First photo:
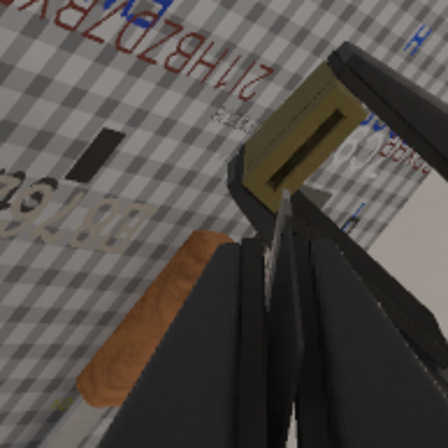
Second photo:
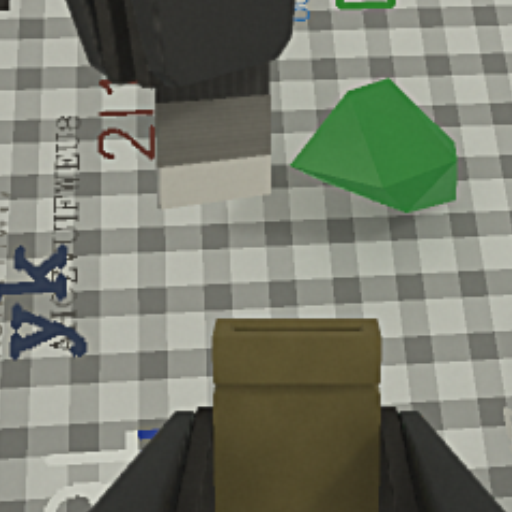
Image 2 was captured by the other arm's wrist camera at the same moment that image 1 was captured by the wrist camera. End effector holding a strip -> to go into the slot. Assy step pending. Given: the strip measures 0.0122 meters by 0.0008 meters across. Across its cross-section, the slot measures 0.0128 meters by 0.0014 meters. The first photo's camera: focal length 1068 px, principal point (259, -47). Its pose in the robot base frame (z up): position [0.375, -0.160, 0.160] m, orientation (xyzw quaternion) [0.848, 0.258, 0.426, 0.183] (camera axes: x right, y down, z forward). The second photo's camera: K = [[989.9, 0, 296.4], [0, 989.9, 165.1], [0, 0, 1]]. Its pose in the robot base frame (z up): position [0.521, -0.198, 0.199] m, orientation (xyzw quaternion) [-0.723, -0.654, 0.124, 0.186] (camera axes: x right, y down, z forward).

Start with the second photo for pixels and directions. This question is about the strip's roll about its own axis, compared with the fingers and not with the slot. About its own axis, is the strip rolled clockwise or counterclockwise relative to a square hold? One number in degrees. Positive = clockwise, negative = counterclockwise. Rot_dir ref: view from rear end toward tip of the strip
12
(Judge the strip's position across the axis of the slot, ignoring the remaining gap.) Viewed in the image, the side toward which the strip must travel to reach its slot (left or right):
Right
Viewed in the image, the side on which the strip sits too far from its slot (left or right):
Left
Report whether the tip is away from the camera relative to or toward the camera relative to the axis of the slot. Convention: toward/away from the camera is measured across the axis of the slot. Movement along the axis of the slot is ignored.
toward
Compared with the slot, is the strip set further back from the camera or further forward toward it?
Further forward
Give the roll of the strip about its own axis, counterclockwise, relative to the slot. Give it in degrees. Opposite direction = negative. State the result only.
33
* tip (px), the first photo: (276, 242)
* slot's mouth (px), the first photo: (305, 149)
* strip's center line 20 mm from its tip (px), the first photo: (280, 310)
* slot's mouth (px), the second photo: (296, 327)
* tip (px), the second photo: (216, 200)
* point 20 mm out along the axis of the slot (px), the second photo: (296, 134)
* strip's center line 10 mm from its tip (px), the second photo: (214, 98)
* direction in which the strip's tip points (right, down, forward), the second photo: [0.00, 0.98, 0.19]
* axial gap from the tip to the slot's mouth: 13.8 mm
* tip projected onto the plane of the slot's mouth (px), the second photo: (218, 335)
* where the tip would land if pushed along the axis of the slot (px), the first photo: (274, 207)
